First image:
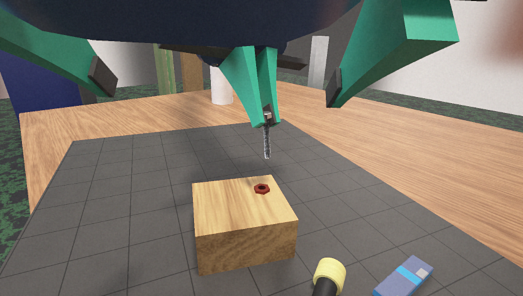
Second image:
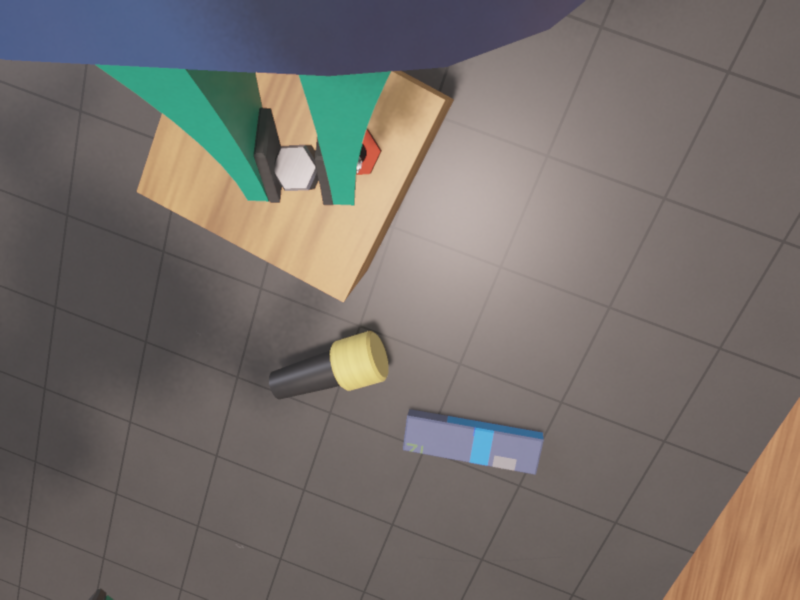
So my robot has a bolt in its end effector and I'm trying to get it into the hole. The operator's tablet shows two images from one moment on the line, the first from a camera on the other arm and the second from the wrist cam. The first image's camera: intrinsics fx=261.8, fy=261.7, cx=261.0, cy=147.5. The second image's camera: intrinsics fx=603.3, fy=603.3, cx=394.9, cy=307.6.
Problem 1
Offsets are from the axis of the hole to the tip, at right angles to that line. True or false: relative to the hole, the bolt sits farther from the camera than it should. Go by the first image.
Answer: True
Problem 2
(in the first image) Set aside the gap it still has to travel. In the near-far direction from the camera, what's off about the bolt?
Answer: It's too far from the camera.
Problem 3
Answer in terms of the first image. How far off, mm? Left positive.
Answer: -3.9 mm
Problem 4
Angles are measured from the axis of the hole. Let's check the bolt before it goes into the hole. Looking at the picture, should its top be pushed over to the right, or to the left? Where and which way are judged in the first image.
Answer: Right
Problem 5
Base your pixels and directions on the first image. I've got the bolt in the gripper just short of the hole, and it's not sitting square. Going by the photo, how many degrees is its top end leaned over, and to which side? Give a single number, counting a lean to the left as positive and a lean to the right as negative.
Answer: 5°
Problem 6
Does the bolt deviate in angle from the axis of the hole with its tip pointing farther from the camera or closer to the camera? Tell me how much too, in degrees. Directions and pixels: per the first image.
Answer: Closer, 1°
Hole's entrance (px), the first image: (261, 187)
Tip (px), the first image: (267, 157)
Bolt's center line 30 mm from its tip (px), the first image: (265, 121)
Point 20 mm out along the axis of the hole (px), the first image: (262, 166)
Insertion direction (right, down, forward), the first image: [-0.03, 0.91, 0.41]
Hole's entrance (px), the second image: (355, 152)
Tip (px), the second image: (351, 163)
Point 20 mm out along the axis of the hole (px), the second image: (337, 159)
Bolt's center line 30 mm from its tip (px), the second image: (307, 167)
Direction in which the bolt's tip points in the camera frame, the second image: [0.21, -0.25, 0.95]
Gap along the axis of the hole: 26.0 mm
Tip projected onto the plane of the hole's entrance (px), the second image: (373, 153)
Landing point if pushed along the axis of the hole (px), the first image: (266, 185)
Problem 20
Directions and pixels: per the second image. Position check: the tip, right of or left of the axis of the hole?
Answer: Right
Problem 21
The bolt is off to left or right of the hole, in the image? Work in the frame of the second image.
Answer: Right
